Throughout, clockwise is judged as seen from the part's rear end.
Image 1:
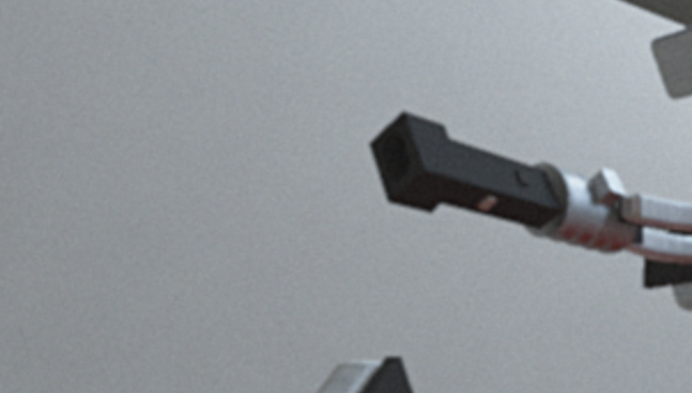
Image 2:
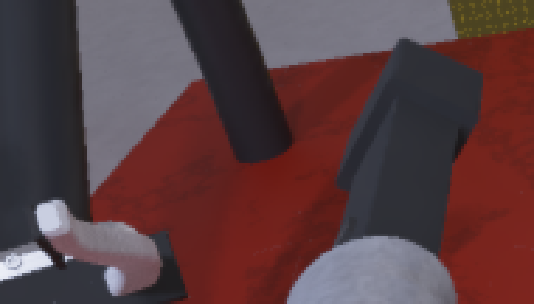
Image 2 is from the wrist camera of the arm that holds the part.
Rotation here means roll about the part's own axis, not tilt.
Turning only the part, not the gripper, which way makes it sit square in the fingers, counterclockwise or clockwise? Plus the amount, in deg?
counterclockwise, 30.9°

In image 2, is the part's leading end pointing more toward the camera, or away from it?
away

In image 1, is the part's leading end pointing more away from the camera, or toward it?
toward
